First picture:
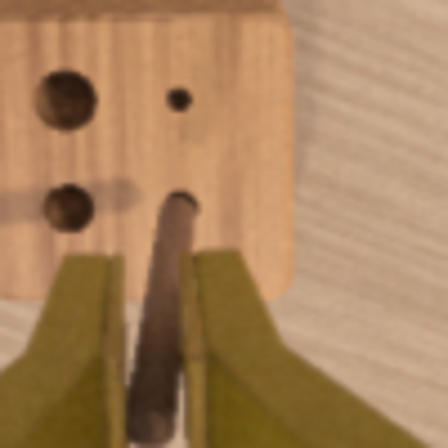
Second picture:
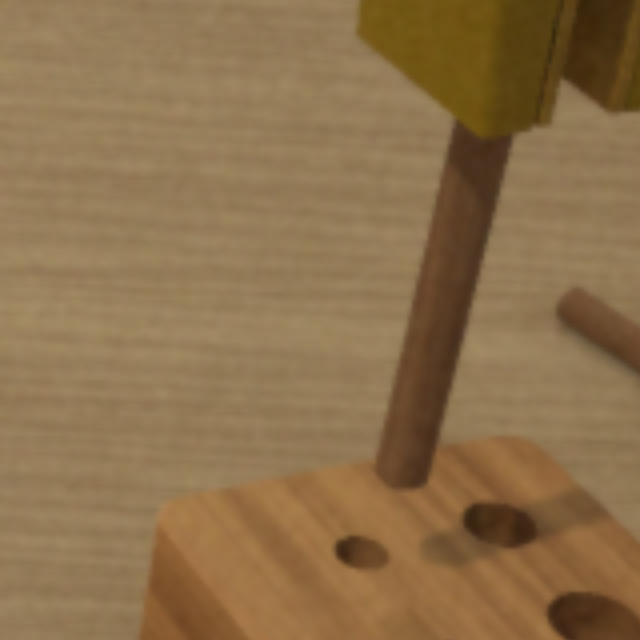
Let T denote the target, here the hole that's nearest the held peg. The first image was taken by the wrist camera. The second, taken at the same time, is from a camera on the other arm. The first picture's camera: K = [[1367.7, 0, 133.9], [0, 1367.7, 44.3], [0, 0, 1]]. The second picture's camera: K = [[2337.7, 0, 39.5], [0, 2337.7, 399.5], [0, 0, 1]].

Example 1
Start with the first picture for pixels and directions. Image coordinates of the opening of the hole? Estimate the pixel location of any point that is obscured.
[180, 208]

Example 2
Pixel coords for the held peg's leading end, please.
[177, 213]

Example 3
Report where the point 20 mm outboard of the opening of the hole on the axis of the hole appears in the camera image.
[178, 259]

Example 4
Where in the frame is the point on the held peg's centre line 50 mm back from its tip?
[153, 391]

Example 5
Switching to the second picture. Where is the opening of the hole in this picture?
[361, 553]

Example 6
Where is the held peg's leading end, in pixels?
[399, 479]

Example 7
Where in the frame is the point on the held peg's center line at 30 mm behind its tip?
[471, 179]

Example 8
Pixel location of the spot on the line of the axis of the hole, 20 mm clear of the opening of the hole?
[402, 372]

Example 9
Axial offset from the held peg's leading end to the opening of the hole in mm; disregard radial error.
10.2 mm

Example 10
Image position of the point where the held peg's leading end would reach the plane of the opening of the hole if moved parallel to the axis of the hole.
[379, 570]

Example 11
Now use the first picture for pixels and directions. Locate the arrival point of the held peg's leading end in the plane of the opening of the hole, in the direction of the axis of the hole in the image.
[178, 189]

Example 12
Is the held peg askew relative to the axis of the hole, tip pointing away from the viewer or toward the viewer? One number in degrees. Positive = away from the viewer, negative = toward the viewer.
-1.3

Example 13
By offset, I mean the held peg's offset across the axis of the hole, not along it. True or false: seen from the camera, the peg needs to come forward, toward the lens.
False
